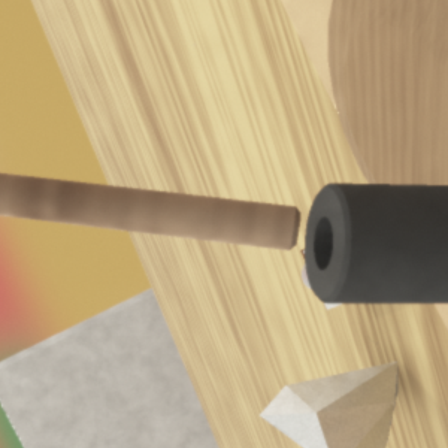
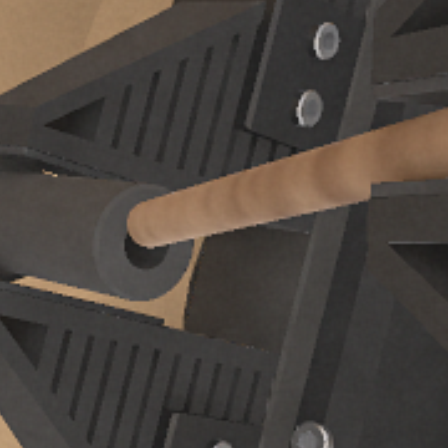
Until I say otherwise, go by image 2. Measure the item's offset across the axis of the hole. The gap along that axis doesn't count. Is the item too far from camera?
No
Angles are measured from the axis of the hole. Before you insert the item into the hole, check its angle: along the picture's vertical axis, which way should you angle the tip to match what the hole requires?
Up
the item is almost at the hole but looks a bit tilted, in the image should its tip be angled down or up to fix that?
its tip should be angled up.
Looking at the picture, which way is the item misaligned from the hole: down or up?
Up
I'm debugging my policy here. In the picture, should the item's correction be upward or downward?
Downward
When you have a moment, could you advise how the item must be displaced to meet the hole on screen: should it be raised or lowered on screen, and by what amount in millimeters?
Lowered, 2 mm
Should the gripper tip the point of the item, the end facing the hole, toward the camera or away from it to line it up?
Toward the camera
